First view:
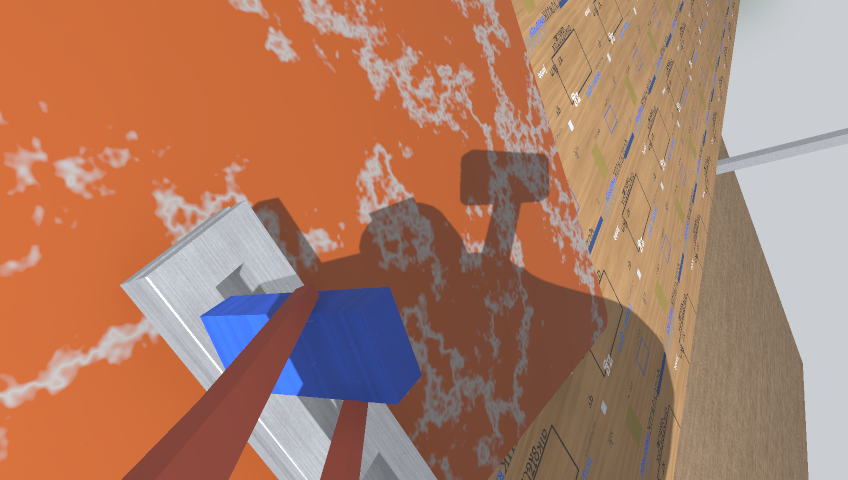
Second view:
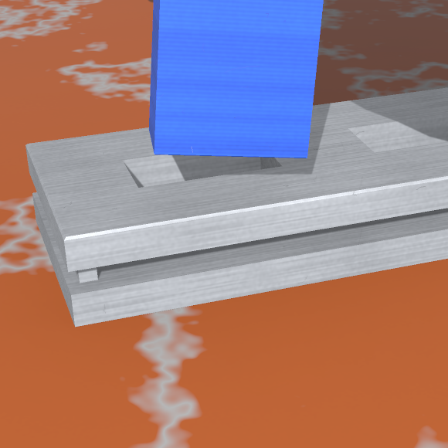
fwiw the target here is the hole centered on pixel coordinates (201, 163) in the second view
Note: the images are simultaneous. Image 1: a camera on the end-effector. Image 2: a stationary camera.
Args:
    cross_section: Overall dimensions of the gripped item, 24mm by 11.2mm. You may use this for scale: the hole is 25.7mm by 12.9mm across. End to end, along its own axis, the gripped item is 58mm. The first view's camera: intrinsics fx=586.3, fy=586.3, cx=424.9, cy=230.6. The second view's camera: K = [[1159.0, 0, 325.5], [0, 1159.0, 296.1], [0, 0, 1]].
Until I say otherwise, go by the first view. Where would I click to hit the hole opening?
(253, 306)
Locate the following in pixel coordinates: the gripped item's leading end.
(232, 342)
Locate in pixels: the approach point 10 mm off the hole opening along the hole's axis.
(272, 302)
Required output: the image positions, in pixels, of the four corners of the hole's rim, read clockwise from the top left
(215, 287), (243, 262), (287, 324), (263, 351)
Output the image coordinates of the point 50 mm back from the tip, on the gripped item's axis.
(366, 344)
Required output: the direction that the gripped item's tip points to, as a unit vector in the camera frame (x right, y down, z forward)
[-0.82, 0.10, 0.57]
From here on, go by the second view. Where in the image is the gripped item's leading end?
(227, 144)
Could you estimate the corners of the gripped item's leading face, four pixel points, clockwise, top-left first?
(148, 130), (294, 134), (307, 158), (154, 155)
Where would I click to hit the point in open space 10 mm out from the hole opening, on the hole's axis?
(198, 109)
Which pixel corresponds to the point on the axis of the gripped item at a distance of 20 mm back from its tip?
(235, 20)
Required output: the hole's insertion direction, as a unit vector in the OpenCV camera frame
[0.00, 0.87, 0.49]
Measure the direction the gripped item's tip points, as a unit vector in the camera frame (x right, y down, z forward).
[-0.10, 0.89, 0.45]
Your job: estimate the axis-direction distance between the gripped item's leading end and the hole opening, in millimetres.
10 mm
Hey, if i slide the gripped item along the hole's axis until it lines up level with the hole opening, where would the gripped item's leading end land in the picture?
(230, 204)
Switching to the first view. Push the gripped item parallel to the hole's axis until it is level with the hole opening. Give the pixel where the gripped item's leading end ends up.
(212, 345)
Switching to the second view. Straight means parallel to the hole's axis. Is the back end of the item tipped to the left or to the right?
right
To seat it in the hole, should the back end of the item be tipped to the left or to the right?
left
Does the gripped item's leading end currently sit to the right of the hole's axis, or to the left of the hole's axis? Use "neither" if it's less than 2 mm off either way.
right
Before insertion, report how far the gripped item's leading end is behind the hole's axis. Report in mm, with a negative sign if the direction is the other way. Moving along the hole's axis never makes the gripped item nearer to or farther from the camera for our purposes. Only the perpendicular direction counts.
-18
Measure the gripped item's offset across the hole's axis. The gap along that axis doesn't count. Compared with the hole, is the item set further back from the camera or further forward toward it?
Further forward
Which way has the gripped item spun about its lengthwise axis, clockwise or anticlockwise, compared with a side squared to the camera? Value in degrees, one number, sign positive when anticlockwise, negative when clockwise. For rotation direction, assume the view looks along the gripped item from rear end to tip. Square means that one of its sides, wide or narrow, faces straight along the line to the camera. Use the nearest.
+9
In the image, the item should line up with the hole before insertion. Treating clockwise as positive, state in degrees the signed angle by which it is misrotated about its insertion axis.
+9°
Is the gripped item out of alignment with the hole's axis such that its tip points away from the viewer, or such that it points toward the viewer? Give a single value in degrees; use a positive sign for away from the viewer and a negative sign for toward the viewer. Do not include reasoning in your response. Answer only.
-2
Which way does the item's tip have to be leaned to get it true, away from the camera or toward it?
Away
